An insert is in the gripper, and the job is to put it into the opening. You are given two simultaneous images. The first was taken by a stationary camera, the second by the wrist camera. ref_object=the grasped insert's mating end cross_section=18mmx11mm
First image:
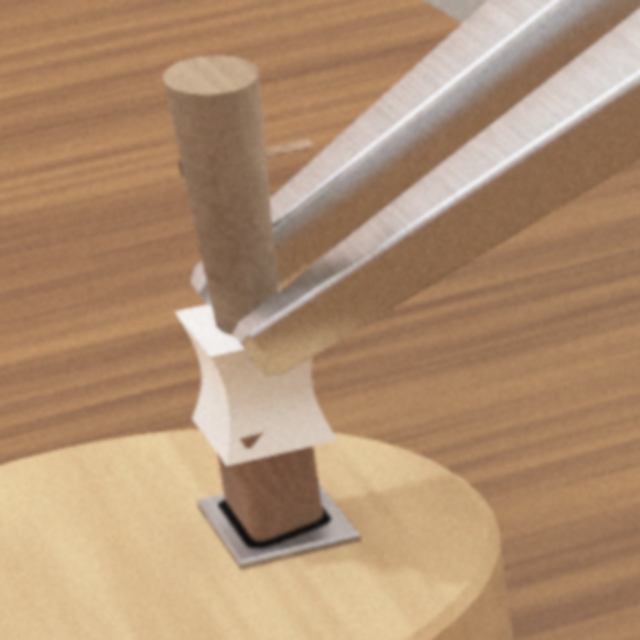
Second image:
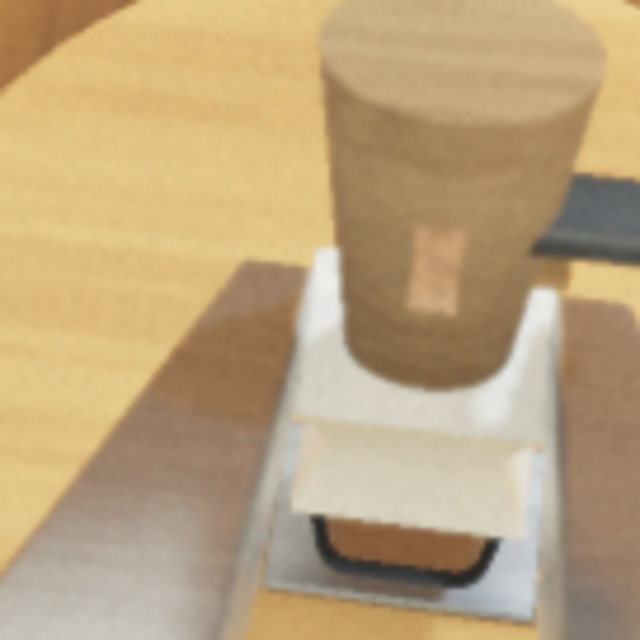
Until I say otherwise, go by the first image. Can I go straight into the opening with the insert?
Yes. It's lined up and straight, so push it straight in.
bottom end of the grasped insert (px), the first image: [276, 511]
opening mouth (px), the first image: [276, 515]
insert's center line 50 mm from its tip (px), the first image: [225, 170]
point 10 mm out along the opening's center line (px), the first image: [267, 449]
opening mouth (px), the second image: [407, 515]
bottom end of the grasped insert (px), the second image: [407, 512]
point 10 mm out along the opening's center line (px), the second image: [413, 461]
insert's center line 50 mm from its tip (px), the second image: [447, 175]
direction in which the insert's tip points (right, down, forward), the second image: [0.03, 0.57, 0.82]
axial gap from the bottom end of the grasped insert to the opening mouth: 1 mm
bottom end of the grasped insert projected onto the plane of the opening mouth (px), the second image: [407, 515]
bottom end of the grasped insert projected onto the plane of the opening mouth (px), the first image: [276, 515]
